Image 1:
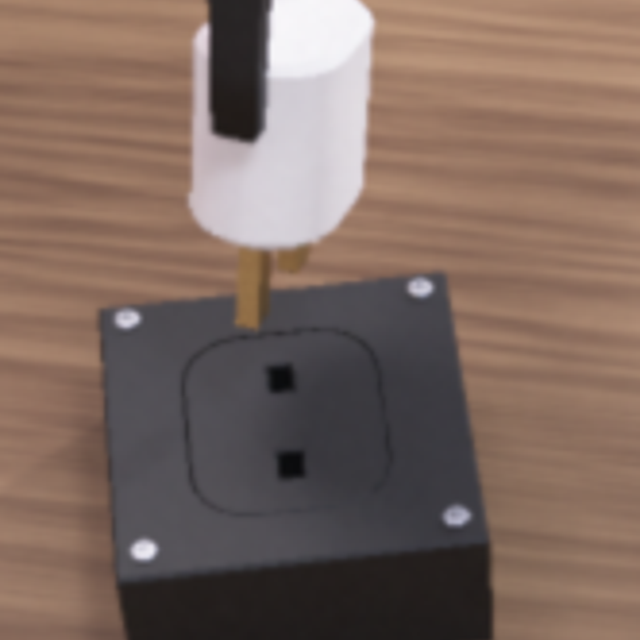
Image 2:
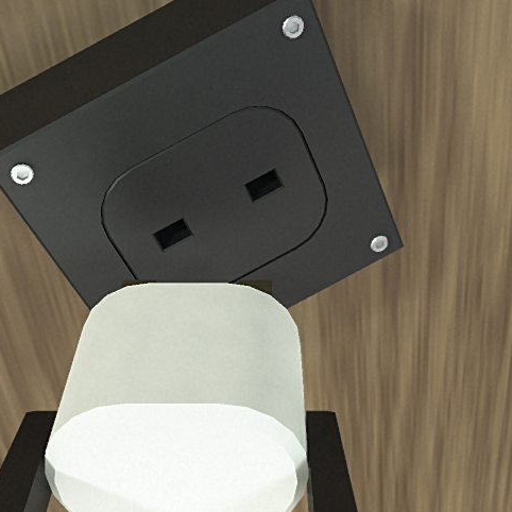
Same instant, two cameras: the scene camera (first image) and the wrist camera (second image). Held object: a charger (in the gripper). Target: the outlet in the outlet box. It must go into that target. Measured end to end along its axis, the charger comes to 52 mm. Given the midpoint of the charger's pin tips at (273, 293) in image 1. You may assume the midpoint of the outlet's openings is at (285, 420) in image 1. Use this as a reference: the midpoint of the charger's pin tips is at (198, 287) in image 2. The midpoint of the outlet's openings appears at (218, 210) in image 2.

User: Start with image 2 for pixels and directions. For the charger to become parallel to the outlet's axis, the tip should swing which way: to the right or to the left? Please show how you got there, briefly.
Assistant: Tip at (198, 287)
50 mm back along its center line: (177, 471)
If it were straight, that would be at (273, 469)
The difference has a component of 86.9 px to the left
At about 6.92 px/mm, that's 86.9 / 6.92 = 12.6 mm
Its back end leans asin(12.6 / 50) = 15° that way, so its tip points to the right
Final answer: Left
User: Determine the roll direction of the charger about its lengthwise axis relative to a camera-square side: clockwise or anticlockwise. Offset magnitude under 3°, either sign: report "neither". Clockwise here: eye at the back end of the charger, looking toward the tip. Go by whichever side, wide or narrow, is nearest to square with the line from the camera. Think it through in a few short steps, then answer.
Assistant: Across its tip, its midline runs from (124, 287) to (271, 287)
Square to the camera, that would run from (124, 279) to (271, 295)
So it's rolled about 8° anticlockwise
Final answer: Anticlockwise
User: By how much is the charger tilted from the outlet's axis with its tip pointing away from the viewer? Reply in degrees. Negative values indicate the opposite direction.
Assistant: 7
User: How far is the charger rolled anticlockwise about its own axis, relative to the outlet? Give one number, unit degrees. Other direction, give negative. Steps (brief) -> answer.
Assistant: Across its tip, its midline runs from (124, 287) to (271, 287)
Matched to the outlet, that would run from (133, 312) to (265, 261)
So it's rolled about 24° clockwise
Final answer: -24
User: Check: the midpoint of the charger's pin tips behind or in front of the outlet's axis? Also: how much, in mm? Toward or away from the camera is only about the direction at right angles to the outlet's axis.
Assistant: Behind, 0.2 mm
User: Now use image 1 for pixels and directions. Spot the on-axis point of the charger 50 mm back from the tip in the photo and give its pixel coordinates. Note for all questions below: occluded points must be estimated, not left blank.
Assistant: (284, 32)
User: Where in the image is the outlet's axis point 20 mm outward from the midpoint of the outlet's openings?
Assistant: (276, 342)
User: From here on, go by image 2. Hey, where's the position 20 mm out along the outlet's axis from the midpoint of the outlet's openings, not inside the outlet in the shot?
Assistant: (243, 258)
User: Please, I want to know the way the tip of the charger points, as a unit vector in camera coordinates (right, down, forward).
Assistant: [0.00, -0.56, 0.83]
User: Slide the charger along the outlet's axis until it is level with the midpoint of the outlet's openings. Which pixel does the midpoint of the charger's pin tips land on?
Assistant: (175, 232)
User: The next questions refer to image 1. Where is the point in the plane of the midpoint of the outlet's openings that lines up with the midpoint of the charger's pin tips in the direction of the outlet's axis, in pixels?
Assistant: (283, 380)
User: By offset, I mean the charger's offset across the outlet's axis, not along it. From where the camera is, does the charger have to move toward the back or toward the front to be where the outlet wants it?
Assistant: front
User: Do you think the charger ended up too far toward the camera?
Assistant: No
